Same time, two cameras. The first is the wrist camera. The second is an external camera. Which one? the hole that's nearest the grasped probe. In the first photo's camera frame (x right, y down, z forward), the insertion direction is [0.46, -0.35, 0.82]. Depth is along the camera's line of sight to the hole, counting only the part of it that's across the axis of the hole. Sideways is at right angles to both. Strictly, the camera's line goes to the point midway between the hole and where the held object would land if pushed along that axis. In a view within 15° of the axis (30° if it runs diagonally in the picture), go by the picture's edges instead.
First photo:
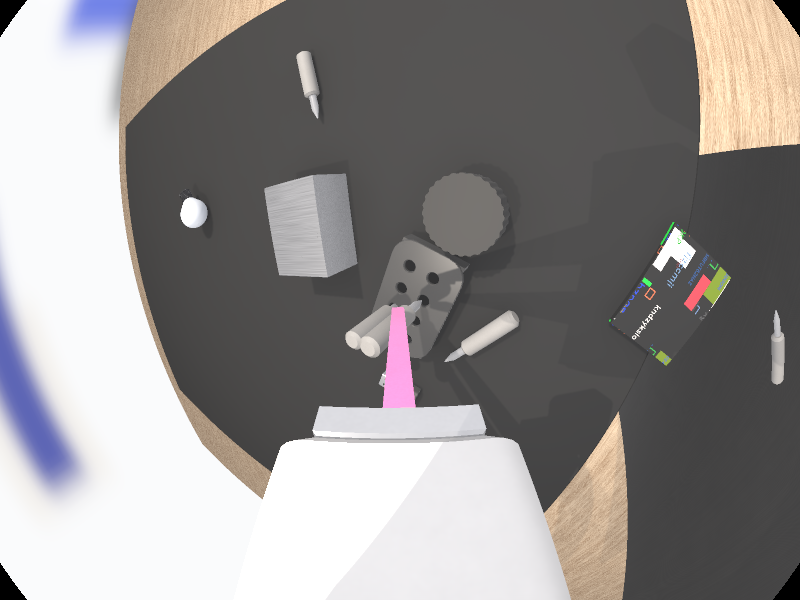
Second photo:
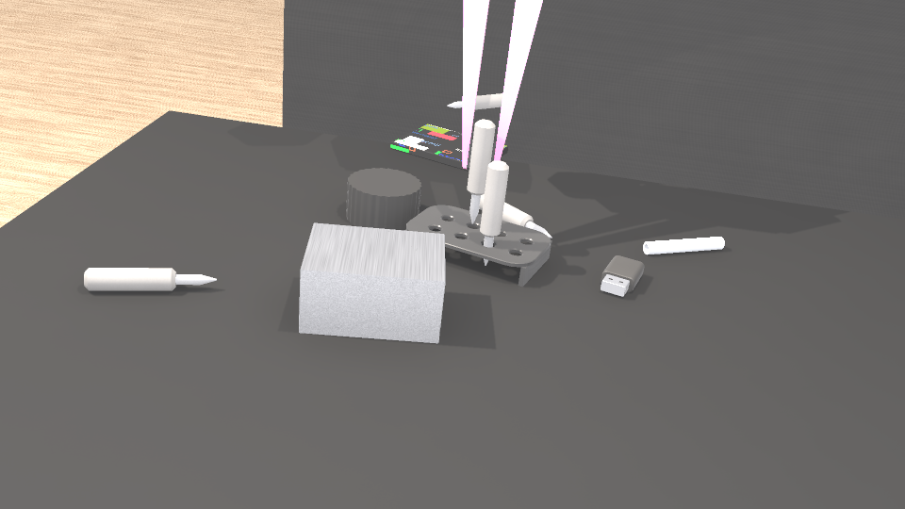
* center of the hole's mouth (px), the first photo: (423, 301)
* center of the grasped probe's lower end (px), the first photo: (421, 300)
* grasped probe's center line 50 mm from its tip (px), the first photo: (385, 333)
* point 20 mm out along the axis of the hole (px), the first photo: (410, 312)
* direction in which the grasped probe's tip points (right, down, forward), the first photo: [0.46, -0.36, 0.81]
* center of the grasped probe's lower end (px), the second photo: (472, 223)
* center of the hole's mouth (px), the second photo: (473, 225)
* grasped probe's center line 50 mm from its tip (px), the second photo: (482, 149)
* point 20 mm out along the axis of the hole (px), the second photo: (477, 196)
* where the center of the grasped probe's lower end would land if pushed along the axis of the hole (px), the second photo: (472, 225)
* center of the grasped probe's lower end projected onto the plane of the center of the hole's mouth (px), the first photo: (422, 299)
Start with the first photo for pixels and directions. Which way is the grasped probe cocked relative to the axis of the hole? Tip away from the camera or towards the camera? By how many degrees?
towards, 0.2 deg
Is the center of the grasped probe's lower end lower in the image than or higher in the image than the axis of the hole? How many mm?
higher, 1.0 mm
